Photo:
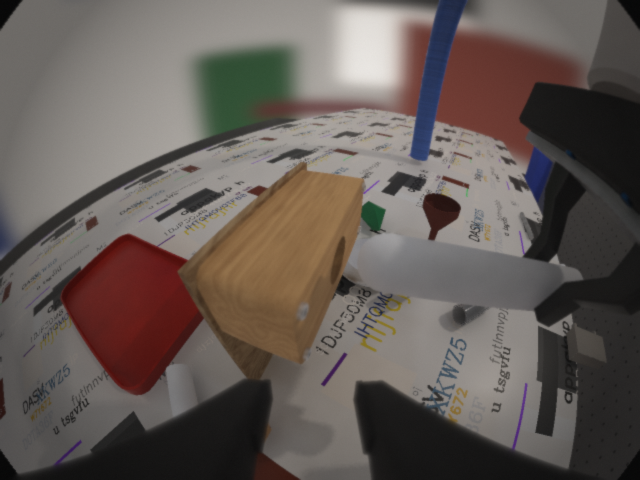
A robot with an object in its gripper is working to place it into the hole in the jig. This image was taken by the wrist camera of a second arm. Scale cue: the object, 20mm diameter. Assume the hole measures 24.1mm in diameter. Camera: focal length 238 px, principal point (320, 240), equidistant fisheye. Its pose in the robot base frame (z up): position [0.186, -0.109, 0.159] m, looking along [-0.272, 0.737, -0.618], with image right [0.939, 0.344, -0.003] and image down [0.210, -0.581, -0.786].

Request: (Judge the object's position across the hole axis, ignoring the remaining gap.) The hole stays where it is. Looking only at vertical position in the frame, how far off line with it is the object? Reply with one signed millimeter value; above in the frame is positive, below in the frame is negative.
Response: +2.7 mm

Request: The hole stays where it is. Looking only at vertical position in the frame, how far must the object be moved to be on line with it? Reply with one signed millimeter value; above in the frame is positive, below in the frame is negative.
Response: -2.7 mm

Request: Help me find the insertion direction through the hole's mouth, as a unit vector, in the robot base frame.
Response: [-1.00, 0.00, 0.00]

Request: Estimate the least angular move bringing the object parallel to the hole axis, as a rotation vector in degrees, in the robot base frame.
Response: [0, -1, -5]

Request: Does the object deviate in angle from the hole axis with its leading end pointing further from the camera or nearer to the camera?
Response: Nearer

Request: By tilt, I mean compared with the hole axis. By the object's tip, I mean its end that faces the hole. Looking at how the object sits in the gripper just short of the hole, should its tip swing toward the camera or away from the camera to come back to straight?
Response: Its tip should swing 4° away from the camera.

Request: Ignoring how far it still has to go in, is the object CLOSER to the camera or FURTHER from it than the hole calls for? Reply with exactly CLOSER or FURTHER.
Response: CLOSER

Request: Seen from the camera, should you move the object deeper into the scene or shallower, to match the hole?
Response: Deeper

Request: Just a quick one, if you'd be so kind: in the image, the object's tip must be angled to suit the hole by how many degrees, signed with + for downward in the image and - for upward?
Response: -3°

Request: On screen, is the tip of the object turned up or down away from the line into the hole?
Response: down

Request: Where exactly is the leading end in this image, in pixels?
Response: (358, 258)

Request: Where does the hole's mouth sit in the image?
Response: (338, 260)

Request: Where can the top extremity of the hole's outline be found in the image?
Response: (344, 236)

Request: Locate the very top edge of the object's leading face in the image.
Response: (359, 252)

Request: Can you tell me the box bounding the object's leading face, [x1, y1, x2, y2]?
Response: [356, 252, 359, 263]

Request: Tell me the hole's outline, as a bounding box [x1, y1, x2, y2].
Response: [330, 235, 345, 284]

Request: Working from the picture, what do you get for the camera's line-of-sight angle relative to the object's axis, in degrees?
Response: 89°

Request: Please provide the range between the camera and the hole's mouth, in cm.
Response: 11.4 cm

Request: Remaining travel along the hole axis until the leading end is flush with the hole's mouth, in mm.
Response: 12.2 mm

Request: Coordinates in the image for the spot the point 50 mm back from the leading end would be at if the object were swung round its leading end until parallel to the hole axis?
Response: (493, 288)

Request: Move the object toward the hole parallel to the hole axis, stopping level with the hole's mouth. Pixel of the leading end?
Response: (323, 250)

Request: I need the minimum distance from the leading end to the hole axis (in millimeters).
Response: 32.3 mm
